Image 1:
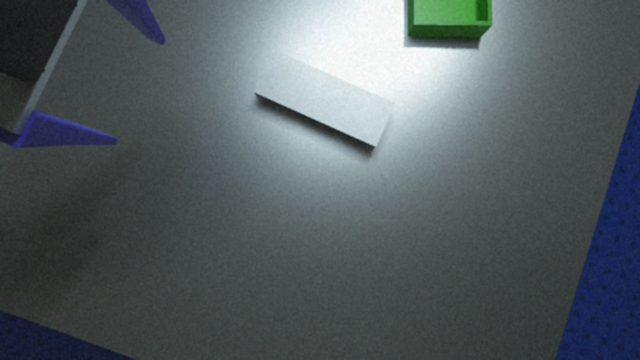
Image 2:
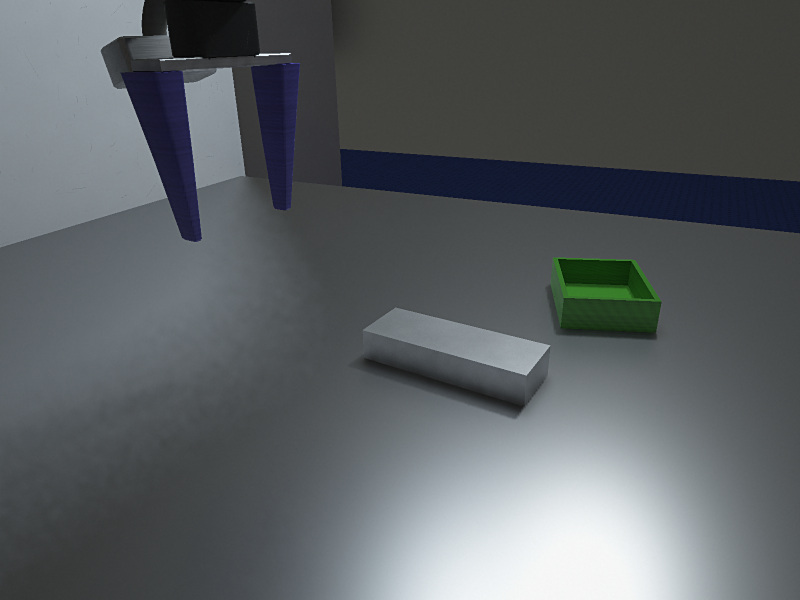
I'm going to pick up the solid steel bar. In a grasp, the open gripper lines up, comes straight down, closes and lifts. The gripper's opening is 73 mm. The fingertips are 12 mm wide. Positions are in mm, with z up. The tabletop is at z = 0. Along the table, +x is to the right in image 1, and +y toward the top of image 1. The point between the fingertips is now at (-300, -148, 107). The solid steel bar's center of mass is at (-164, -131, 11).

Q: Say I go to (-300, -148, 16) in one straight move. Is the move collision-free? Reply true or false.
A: true
